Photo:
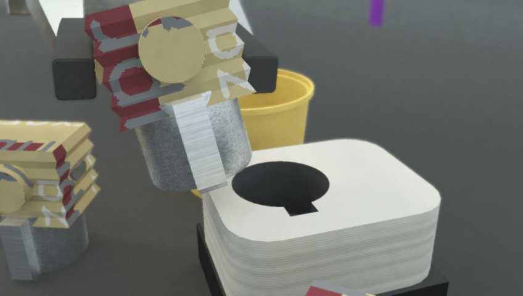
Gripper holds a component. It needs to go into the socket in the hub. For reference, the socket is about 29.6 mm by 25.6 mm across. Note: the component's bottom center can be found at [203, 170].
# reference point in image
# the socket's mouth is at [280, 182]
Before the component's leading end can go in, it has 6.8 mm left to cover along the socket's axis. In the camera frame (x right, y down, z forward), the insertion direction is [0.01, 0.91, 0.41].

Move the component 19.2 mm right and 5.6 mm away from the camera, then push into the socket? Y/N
No. Tilt the component's upper end 13.1° right and 7.3° toward the camera, pivoting on its bottom. Roll it 2.3° counterclockwise, as seen from its upper end. Then make that move, and push it straight in.
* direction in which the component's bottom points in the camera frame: [0.24, 0.93, 0.29]
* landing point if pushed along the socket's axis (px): [205, 194]
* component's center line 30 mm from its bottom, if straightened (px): [196, 48]
